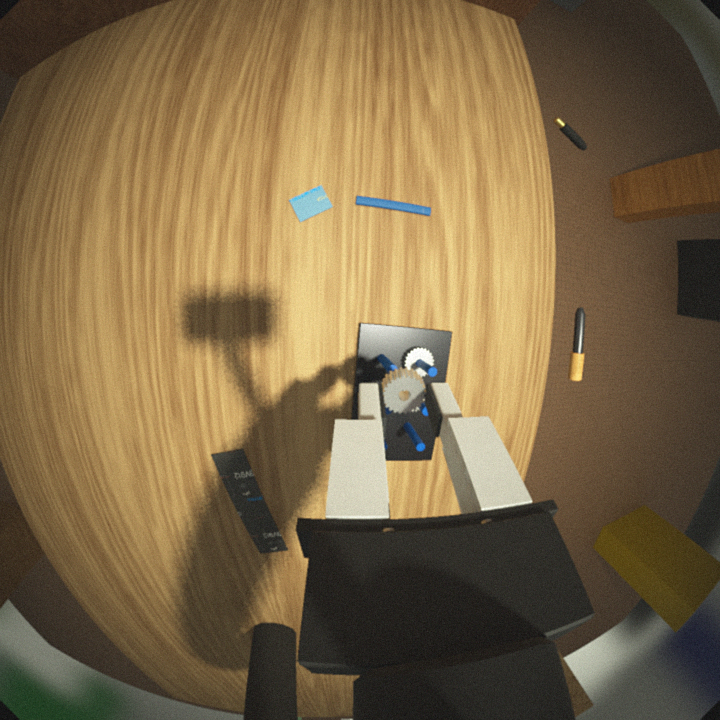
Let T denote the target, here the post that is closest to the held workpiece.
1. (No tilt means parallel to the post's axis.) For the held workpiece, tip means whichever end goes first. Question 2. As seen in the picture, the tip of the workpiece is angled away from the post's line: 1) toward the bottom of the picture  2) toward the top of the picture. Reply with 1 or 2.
2

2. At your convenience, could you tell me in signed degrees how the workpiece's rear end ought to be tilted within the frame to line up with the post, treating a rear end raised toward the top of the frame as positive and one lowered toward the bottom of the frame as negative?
+15°

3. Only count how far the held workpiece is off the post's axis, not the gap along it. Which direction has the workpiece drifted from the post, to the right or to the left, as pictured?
It has drifted to the left.

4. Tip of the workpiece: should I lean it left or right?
Left.

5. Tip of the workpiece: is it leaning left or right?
Right.
